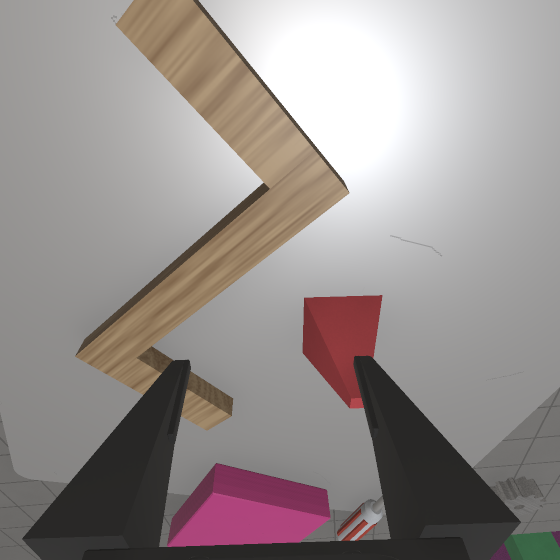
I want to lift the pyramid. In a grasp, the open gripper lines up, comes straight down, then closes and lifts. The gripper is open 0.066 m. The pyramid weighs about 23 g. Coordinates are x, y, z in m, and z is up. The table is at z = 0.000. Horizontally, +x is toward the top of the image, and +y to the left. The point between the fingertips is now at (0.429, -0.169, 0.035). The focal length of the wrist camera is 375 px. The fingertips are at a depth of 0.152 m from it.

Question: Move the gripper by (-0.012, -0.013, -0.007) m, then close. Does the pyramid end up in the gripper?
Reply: Yes

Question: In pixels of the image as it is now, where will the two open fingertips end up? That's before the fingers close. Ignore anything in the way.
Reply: (225, 369) and (376, 366)

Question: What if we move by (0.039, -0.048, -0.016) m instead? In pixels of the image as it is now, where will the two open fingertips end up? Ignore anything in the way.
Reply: (310, 258) and (481, 255)

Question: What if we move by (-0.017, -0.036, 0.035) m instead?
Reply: (282, 470) and (465, 464)

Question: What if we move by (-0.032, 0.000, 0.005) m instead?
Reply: (198, 420) and (347, 416)
